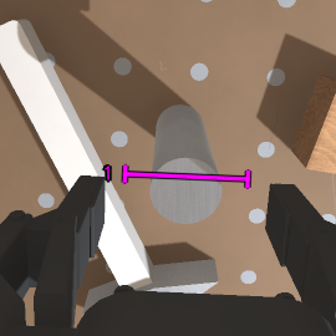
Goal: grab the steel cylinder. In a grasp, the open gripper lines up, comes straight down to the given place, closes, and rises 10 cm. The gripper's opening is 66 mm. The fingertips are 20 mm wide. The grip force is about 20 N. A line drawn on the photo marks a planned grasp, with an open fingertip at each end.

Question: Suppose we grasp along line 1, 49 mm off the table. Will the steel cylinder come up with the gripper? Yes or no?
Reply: Yes
